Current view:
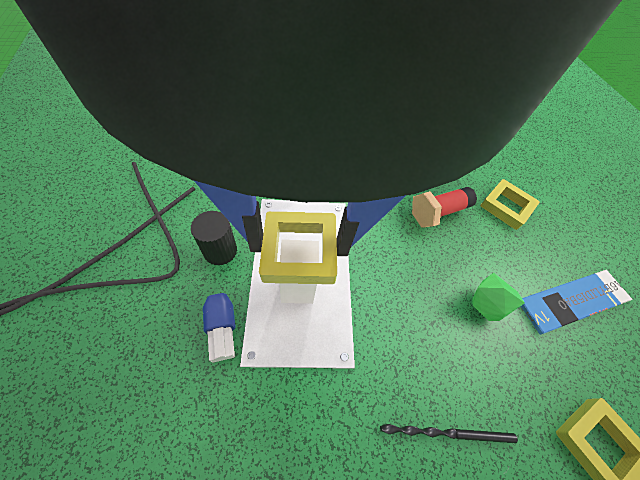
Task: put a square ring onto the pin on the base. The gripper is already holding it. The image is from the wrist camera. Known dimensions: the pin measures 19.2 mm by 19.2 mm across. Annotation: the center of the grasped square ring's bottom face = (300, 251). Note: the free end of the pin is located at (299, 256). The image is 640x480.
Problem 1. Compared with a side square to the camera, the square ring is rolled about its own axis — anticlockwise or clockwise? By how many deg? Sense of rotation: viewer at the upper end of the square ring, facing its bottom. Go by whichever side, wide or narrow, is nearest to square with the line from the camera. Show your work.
Across its bottom, its midline runs from (264, 250) to (334, 252)
Square to the camera, that would run from (264, 252) to (334, 250)
So it's rolled about 4° clockwise
Answer: Clockwise, 4 deg
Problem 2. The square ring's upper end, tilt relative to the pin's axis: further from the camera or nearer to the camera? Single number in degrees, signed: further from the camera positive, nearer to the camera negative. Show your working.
If it were straight, the square ring would be seen about 29° from end-on
It's seen about 29° from end-on
Its upper end leans 29 - 29 = 0°
Answer: 0
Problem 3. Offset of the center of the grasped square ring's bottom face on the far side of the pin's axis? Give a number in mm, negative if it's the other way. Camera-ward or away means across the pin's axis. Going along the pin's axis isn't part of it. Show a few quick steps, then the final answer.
Bottom at (300, 251), pin at (299, 256)
Gap along the axis ≈ 12.5 mm
Pushed straight on, it lands at (299, 263)
Its miss has a component of 7.0 px nearer to the camera
Scale that way ≈ 1.81 px/mm
Offset = 7.0 / 1.81 = 3.9 mm
Answer: -3.9
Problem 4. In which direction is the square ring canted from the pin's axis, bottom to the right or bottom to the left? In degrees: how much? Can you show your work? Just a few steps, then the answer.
Bottom at (300, 251)
10 mm back along its center line: (299, 239)
If it were straight, that would be at (300, 240)
The difference has a component of 1.1 px to the left
At about 2.36 px/mm, that's 1.1 / 2.36 = 0.5 mm
Its upper end leans asin(0.5 / 10) = 3° that way, so its bottom points to the right
Answer: Right, 3 deg
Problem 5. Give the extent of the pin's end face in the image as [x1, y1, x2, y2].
[278, 239, 318, 275]
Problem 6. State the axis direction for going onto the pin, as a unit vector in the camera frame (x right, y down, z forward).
[-0.09, 0.52, 0.85]
